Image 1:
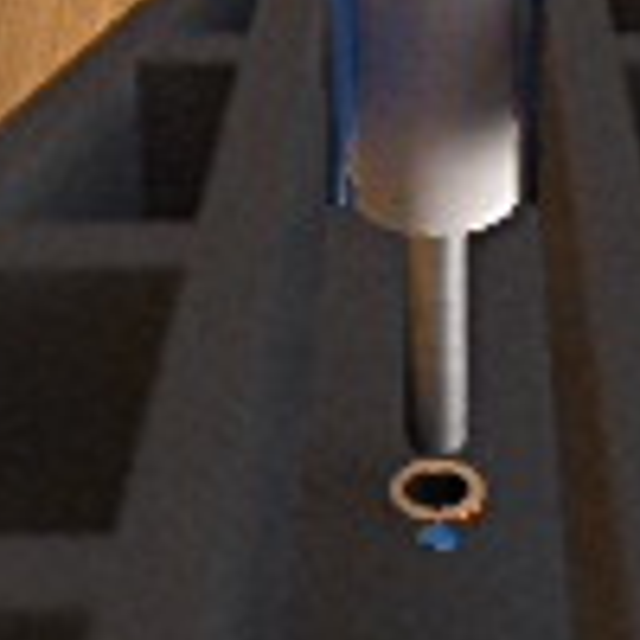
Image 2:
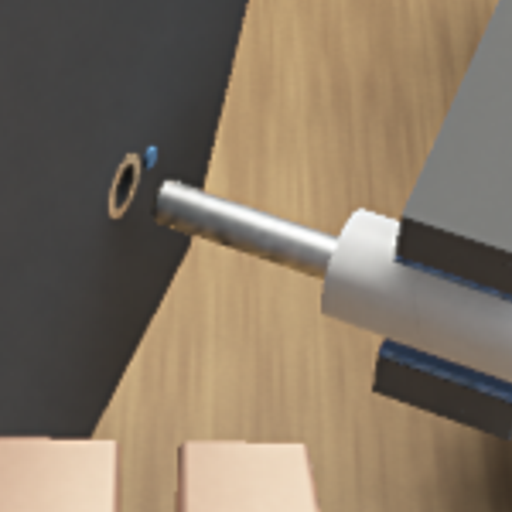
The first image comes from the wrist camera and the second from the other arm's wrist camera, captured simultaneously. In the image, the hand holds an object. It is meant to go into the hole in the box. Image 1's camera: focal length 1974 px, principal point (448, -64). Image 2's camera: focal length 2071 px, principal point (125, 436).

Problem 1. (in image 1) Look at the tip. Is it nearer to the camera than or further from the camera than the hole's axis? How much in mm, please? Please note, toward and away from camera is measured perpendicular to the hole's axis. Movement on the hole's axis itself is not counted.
0 mm
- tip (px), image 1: (435, 443)
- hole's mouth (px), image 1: (436, 489)
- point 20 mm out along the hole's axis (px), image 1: (436, 217)
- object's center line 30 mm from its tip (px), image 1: (434, 13)
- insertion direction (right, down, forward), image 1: [0.00, 0.93, 0.36]
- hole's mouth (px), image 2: (124, 186)
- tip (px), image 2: (158, 199)
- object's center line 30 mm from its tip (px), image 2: (472, 307)
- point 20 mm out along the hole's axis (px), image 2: (327, 256)
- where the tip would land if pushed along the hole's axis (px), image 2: (123, 187)
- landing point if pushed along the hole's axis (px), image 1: (435, 488)
